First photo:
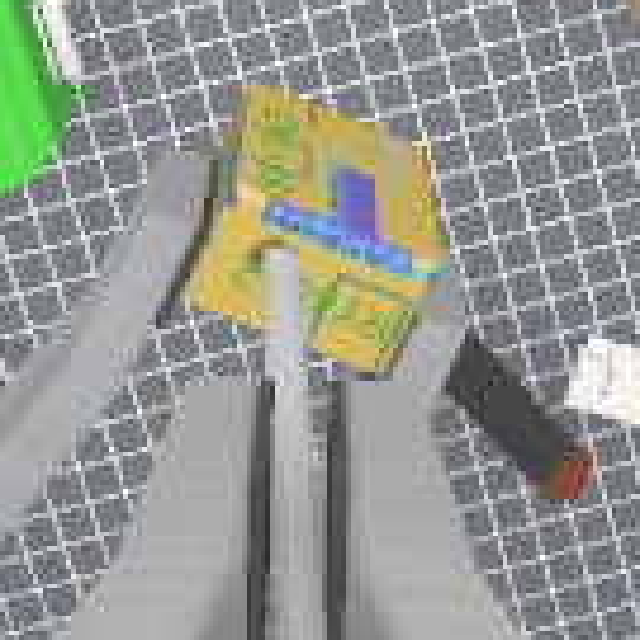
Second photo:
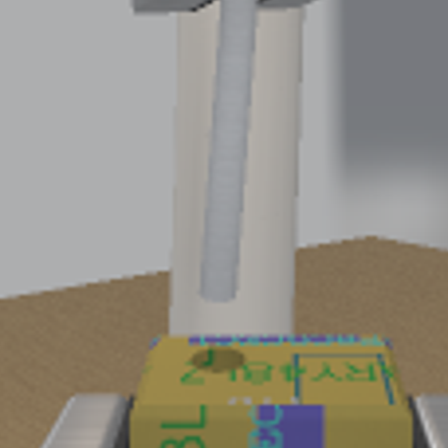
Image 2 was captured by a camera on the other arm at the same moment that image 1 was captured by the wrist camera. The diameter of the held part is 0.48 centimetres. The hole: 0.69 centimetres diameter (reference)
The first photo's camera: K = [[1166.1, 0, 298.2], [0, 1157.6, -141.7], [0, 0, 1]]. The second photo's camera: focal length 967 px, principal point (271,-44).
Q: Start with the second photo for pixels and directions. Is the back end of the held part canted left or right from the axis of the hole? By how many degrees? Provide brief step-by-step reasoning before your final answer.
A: Tip at (217,294)
30 mm back along its center line: (235,60)
If it were straight, that would be at (217,59)
The difference has a component of 17.7 px right
At about 7.93 px/mm, that's 17.7 / 7.93 = 2.2 mm
Its back end leans asin(2.2 / 30) = 4° that way, so its tip points left
=> right, 4°

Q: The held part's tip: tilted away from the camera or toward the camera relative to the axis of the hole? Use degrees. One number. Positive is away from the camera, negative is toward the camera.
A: 0

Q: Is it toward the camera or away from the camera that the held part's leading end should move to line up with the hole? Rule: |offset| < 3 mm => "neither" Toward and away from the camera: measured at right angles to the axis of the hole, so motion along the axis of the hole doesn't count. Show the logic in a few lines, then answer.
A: The second photo: tip at (217,294), hole at (218,359)
The first photo: tip at (280,263), hole at (273,260)
Let g be the gap along the axis, d the offset away from the second photo's camera, and s the offset to the right in the second photo
s ≈ -0.1 mm
In the second photo it looks 7.6 mm out along the axis: 0.91 g + 0.41 d = 7.6
In the first photo it looks 0.3 mm out along the axis: 0.55 g - 0.8 d + 0.23 s = 0.3
Solving: g = 6.5 mm, d = 4.1 mm
=> toward
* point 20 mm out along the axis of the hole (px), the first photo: (265,354)
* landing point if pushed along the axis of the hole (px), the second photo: (217,345)
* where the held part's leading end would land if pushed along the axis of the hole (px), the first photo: (282,235)

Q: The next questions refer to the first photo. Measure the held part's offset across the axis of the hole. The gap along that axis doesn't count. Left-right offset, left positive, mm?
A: -1.0 mm

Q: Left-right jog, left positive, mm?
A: 1.0 mm
